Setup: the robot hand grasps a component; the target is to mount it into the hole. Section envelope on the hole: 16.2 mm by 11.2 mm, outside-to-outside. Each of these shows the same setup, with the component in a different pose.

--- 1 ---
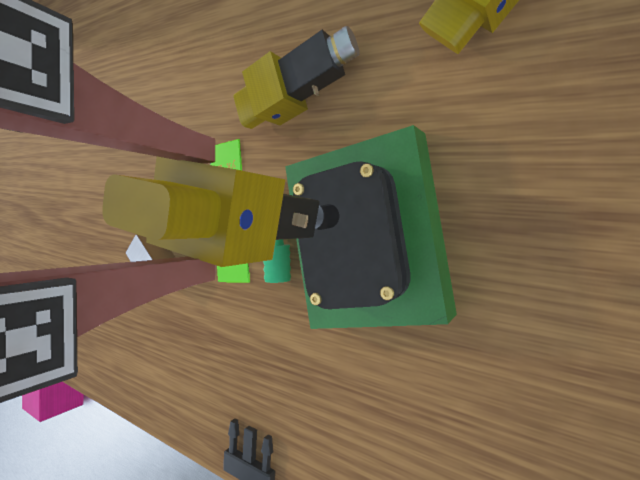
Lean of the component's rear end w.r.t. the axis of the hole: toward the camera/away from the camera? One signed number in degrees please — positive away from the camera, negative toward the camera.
-3.9
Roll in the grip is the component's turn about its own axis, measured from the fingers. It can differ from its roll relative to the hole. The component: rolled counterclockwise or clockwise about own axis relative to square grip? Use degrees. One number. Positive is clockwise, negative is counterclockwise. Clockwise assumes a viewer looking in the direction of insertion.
10.7
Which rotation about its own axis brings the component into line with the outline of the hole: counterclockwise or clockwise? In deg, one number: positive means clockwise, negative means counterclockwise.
-21.4
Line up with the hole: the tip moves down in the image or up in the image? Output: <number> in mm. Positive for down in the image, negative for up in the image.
0.9
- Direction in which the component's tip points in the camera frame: [0.46, -0.03, 0.89]

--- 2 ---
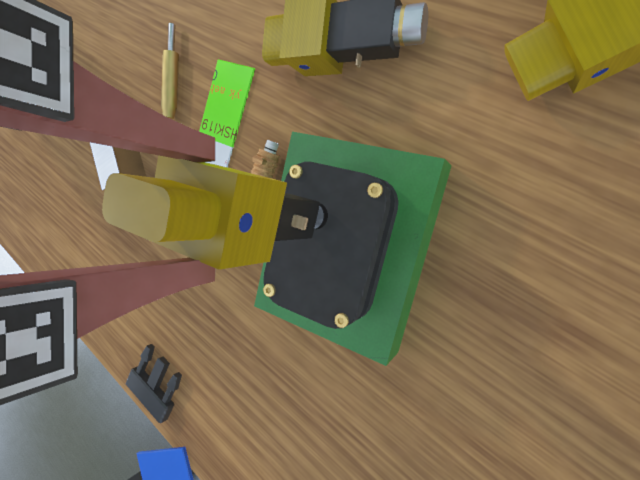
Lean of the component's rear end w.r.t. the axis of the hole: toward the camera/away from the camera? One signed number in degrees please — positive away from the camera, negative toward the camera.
0.0
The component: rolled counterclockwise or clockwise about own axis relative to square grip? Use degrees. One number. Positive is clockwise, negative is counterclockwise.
14.3
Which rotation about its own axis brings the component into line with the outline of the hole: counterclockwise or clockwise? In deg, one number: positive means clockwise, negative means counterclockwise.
0.0
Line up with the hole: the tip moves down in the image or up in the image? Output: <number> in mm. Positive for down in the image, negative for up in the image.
-0.1
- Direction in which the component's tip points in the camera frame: [0.46, -0.03, 0.89]

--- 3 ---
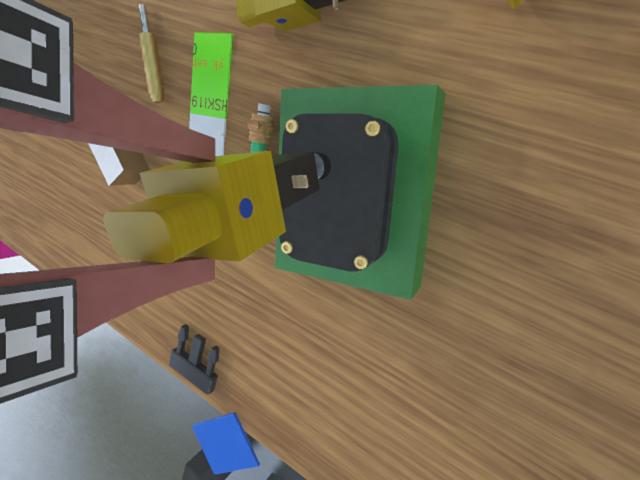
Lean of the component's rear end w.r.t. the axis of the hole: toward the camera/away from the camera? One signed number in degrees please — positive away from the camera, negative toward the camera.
0.4
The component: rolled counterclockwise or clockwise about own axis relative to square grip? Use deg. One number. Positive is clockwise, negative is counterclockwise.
0.3
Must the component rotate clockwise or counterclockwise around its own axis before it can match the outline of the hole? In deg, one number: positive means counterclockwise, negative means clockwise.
-7.5
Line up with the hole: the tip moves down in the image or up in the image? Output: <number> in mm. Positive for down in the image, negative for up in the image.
-0.2
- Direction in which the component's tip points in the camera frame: [0.46, -0.36, 0.81]

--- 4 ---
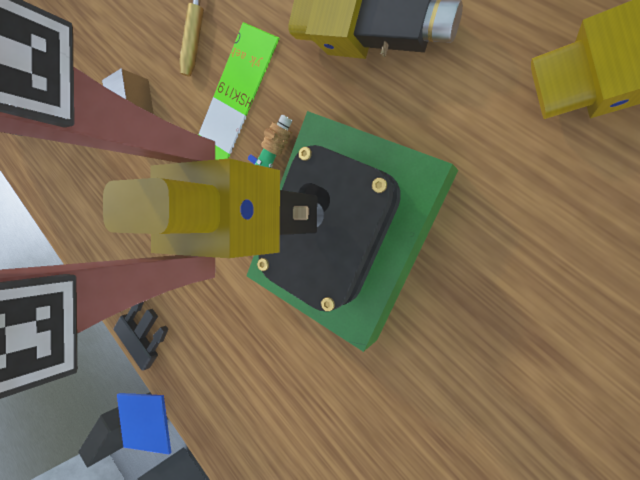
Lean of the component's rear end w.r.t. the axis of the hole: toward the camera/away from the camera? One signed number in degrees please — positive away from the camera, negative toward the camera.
0.0
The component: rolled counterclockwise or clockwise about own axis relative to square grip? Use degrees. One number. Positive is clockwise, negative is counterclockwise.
0.0
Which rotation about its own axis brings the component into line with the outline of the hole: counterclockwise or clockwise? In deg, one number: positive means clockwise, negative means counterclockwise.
23.8
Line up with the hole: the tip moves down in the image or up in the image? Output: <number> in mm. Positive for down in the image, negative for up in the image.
-7.3
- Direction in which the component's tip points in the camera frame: [0.46, -0.03, 0.89]

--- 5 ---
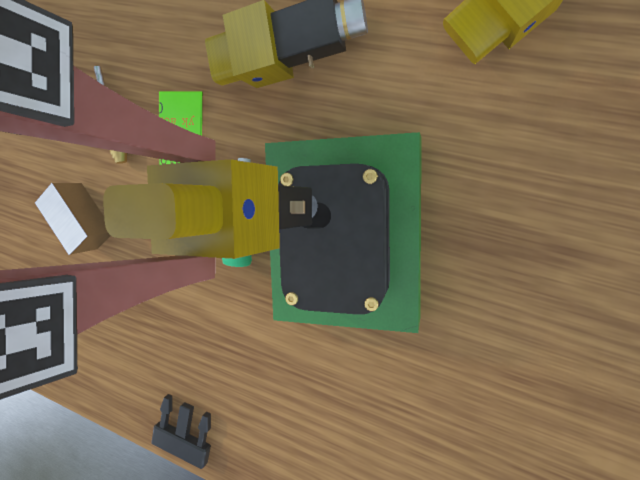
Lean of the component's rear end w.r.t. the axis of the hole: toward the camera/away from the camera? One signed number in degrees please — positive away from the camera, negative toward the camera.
6.1
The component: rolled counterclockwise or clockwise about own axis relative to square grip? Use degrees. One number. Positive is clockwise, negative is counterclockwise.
0.0
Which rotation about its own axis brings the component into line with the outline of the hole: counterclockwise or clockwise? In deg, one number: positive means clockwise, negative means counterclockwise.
0.0
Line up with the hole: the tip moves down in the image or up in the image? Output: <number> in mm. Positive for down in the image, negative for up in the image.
5.0
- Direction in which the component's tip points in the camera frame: [0.41, -0.09, 0.91]

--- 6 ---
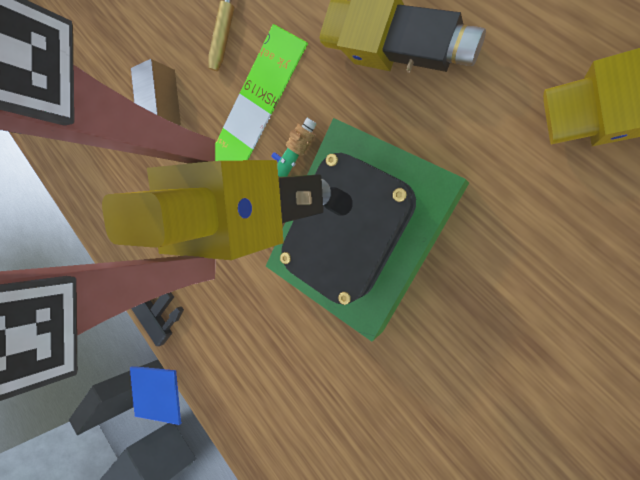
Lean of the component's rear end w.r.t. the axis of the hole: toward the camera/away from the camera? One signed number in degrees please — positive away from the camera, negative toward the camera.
3.3
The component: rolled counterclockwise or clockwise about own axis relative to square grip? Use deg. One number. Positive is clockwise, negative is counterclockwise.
0.4
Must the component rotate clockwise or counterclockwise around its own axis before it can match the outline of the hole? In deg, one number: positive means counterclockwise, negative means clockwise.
-27.9
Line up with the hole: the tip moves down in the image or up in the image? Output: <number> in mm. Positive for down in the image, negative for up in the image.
2.6
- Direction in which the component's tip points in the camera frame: [0.51, -0.18, 0.84]

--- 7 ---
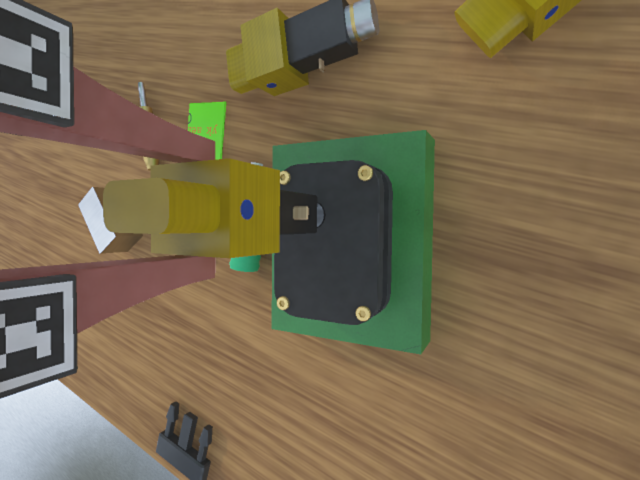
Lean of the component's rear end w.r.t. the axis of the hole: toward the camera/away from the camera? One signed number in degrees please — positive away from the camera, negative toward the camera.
0.0
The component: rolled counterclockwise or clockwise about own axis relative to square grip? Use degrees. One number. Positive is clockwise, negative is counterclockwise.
0.0
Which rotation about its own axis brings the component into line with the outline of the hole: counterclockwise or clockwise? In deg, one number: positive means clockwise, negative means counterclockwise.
0.0
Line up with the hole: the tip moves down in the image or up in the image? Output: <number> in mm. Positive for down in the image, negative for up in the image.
0.0
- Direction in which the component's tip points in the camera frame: [0.46, -0.03, 0.89]

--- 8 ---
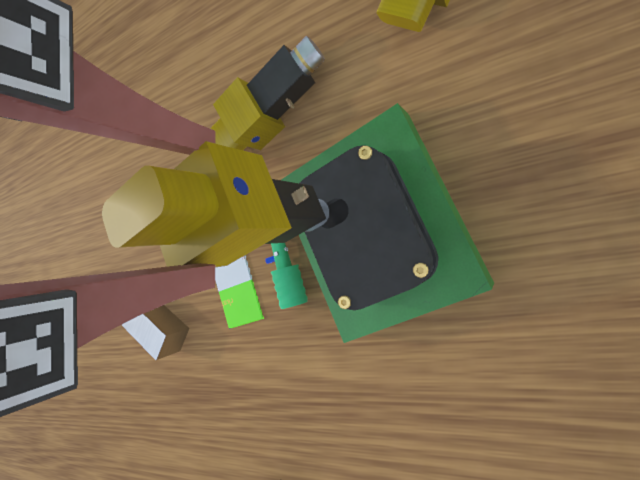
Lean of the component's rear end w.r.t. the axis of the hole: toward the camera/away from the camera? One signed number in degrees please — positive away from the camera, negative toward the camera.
2.3
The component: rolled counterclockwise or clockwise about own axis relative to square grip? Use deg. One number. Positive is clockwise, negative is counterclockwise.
-26.7
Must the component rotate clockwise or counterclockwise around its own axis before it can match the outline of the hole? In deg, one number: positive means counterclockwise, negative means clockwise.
-0.1
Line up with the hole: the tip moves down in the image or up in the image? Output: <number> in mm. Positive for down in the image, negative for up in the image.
-1.3
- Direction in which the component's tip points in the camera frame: [0.51, -0.03, 0.86]
